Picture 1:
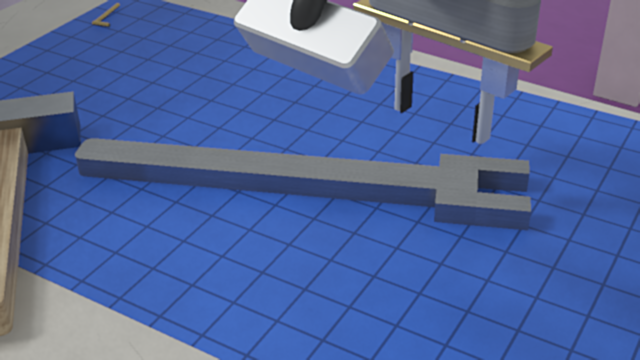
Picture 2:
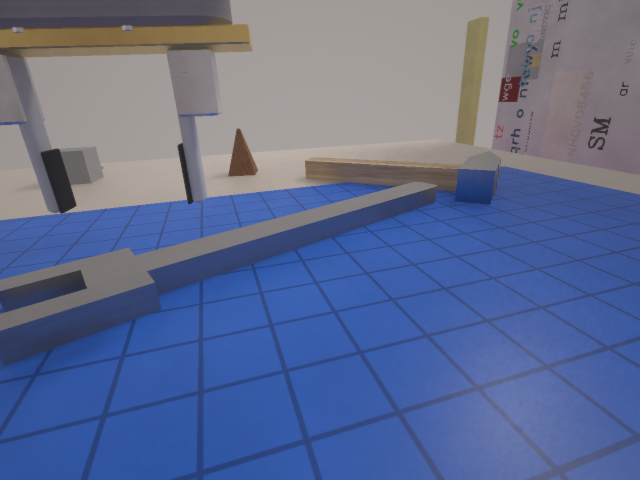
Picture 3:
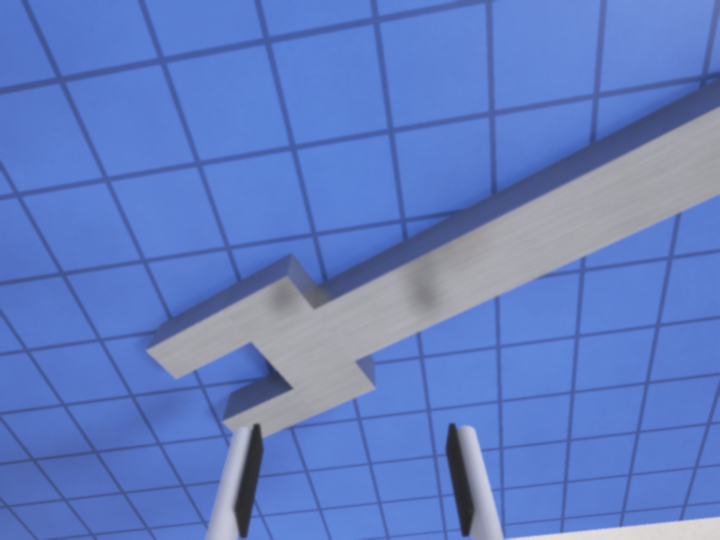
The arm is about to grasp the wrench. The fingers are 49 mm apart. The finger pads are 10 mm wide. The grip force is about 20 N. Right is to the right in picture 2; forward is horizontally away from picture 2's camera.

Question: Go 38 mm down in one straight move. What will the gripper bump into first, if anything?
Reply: The wrench
